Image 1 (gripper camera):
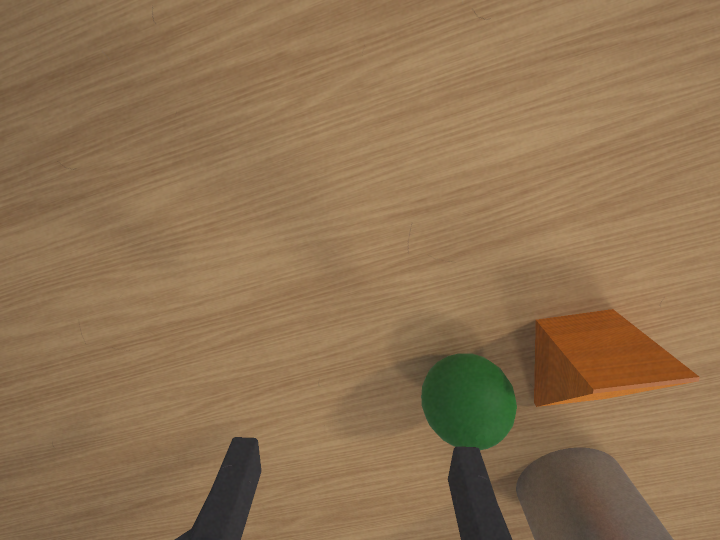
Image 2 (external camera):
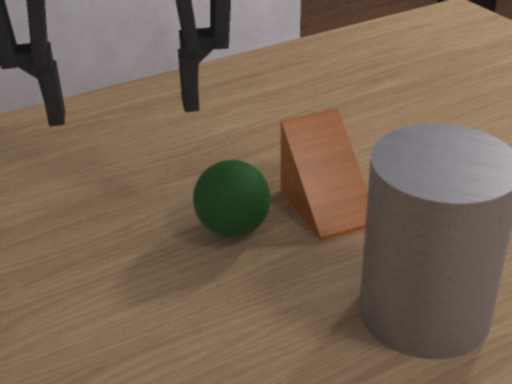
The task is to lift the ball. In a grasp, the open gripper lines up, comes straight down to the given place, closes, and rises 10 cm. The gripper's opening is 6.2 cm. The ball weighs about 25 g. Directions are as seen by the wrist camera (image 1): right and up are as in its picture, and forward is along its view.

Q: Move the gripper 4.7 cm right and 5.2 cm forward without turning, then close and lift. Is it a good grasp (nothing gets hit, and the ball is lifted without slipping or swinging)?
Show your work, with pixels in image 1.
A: Open fingertips: (390, 397) and (521, 403)
Their height above the table: 2.3 cm
Way in: clear.
The fingers overlap it by 2.0 cm from their tips.
Width at the pads: 4.2 cm
Once gripped, the pads press on it about 10° from head-on.
Weight: about 25 g
Center of mass: (467, 399), 0.1 cm horizontally from the middle of where it's gripped
The pads can hold that.
Answer: Yes.
